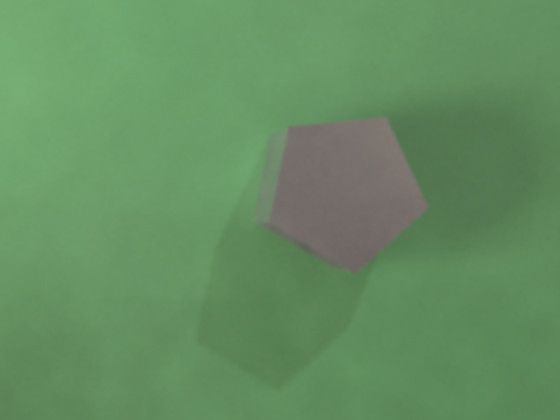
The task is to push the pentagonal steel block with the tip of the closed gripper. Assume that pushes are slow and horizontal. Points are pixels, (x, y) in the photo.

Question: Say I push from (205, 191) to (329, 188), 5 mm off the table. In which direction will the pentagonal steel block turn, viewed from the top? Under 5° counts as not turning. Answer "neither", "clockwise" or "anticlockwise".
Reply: neither
